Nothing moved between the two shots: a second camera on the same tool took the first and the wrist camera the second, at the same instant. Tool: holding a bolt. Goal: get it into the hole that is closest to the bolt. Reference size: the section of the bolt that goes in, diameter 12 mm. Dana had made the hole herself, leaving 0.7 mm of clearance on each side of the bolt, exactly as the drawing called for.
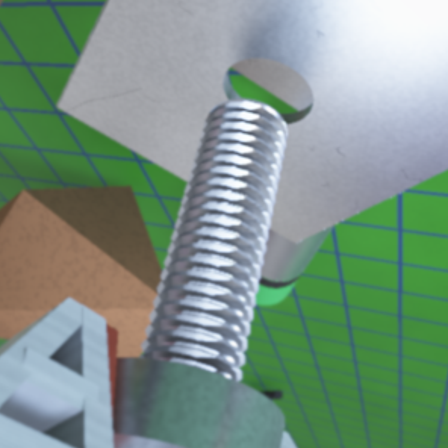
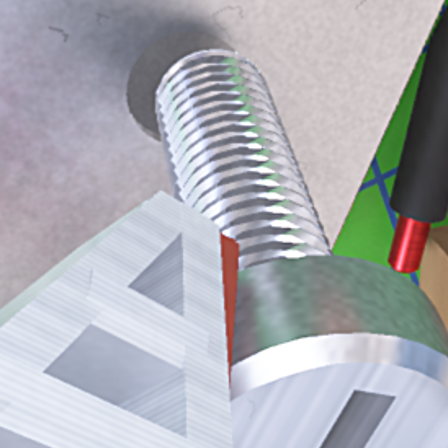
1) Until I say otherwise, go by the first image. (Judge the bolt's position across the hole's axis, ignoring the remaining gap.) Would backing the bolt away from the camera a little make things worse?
Yes
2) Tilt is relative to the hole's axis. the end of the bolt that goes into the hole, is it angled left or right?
left
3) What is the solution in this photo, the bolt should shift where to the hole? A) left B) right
B
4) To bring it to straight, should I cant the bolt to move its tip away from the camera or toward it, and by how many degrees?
Tip toward the camera, 7°
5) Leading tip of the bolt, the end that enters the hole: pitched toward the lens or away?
Away
